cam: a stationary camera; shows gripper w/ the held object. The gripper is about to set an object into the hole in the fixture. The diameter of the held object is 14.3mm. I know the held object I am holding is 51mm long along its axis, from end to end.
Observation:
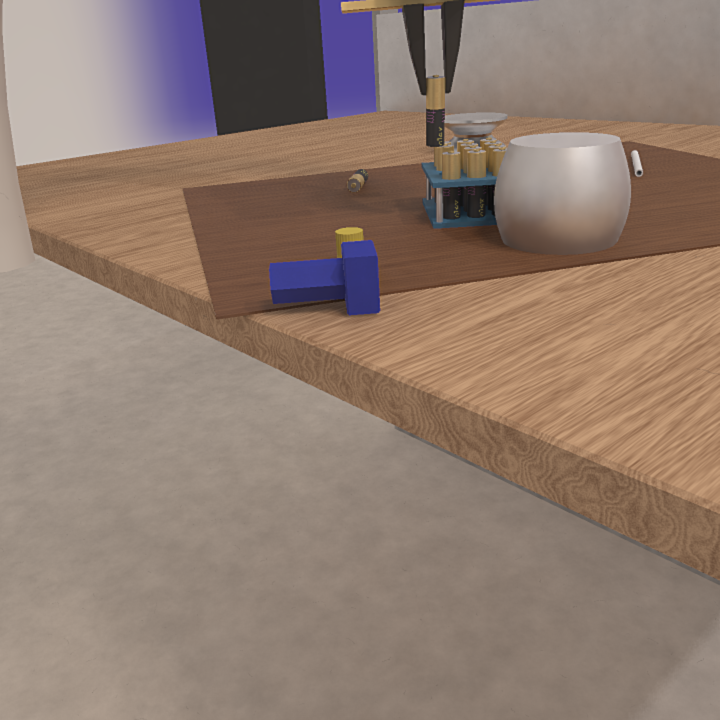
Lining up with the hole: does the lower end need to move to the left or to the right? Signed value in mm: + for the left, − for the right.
-10.0
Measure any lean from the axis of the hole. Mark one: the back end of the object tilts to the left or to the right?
right
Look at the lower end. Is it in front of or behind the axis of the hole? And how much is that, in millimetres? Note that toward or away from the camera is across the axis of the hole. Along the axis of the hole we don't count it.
Can't tell exactly from this view: somewhere between 24.0 mm in front and 5.0 mm in front. I'd look again from closer, or from another side.
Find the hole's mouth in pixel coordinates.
(448, 173)
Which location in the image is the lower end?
(435, 145)
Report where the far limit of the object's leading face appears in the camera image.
(435, 143)
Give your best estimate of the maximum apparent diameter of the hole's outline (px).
19
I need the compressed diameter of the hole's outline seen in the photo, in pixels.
3
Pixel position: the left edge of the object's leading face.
(425, 145)
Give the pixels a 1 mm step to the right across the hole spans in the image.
1.3
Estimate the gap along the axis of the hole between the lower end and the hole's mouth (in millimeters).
23.6
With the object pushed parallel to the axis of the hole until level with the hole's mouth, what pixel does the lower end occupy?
(435, 175)
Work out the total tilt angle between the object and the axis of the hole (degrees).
5
